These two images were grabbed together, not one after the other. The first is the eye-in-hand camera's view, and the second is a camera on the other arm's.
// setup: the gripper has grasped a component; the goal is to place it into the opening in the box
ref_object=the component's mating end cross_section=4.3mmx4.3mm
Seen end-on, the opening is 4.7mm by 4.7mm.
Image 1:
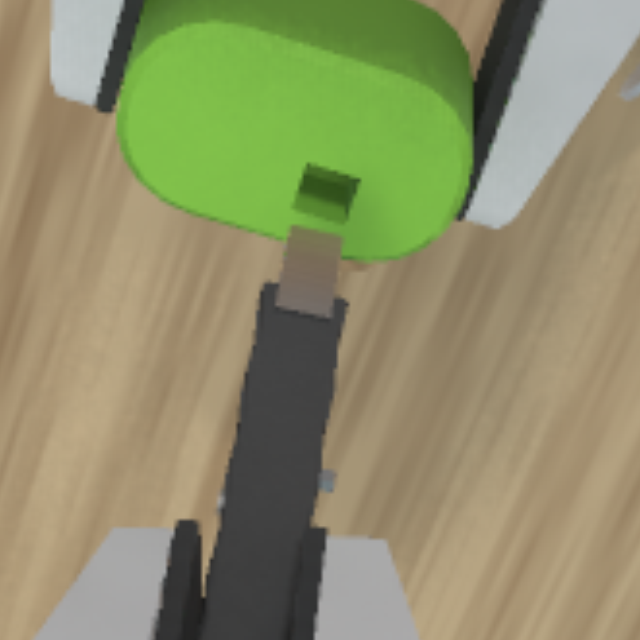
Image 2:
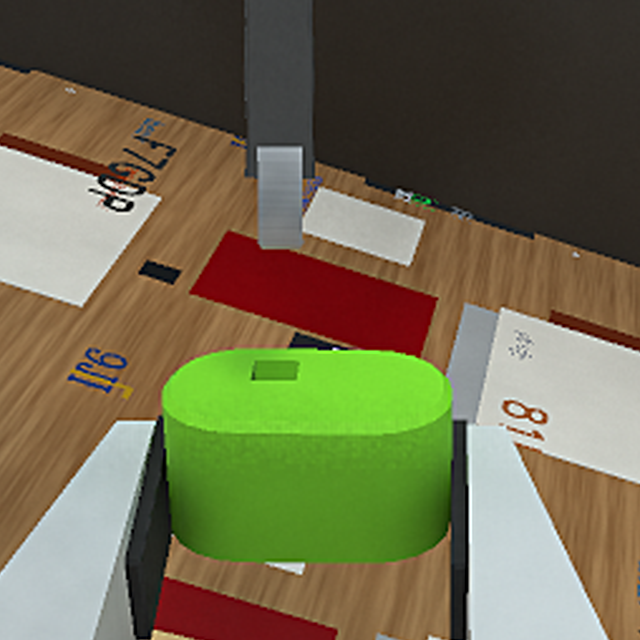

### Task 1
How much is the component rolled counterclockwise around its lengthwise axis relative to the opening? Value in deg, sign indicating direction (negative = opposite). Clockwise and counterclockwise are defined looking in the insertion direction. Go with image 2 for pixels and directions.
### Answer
+6
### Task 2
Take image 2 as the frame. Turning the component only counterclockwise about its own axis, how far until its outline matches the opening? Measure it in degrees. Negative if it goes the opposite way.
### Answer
-6
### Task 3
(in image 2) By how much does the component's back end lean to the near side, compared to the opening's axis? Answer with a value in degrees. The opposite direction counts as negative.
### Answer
-12
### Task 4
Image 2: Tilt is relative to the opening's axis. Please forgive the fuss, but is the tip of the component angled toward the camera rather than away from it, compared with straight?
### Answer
Yes
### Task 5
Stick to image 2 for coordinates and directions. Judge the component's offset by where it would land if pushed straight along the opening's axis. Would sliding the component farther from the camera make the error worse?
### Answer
No
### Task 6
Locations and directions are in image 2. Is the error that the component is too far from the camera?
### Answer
No
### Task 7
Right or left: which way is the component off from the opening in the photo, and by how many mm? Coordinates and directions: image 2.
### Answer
Right, 1.0 mm
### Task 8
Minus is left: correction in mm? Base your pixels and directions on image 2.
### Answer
-1.0 mm
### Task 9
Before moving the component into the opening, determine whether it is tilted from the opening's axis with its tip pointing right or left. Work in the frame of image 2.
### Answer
left
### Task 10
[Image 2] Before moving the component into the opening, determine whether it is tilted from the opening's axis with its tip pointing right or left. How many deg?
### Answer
left, 2°
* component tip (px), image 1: (313, 246)
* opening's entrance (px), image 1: (325, 194)
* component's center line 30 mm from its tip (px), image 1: (264, 525)
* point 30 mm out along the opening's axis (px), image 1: (307, 389)
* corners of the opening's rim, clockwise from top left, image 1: (306, 162), (360, 179), (344, 225), (290, 209)
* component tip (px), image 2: (280, 245)
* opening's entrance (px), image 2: (275, 370)
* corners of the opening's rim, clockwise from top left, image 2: (255, 360), (299, 361), (296, 380), (250, 380)
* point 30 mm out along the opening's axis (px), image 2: (264, 89)
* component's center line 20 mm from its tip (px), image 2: (278, 36)
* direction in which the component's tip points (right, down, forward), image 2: [-0.03, 0.95, 0.31]
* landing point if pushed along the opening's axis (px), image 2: (285, 386)
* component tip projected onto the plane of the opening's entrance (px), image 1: (322, 153)
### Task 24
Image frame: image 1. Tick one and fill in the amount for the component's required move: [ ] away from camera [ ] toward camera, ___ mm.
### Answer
Away from camera, 3.8 mm
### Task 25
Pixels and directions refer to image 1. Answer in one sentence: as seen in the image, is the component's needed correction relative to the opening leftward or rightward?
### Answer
Its needed correction is rightward.
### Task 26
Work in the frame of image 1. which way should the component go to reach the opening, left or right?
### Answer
right
